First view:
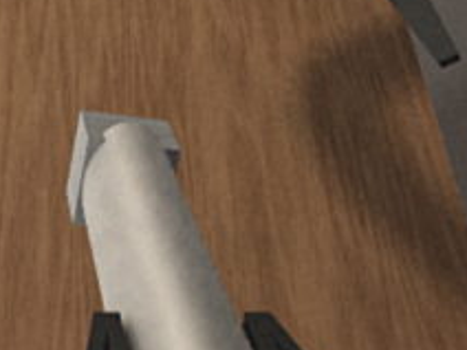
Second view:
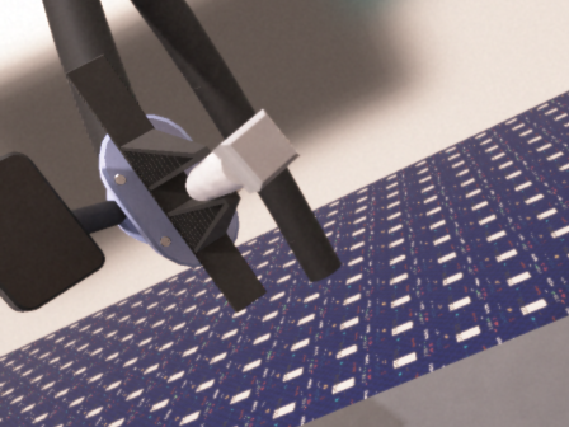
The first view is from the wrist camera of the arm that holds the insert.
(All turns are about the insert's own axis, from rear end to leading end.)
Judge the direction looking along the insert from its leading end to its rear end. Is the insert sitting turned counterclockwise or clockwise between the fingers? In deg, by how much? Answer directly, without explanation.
8 degrees counterclockwise

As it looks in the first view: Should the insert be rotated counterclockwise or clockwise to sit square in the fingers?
counterclockwise
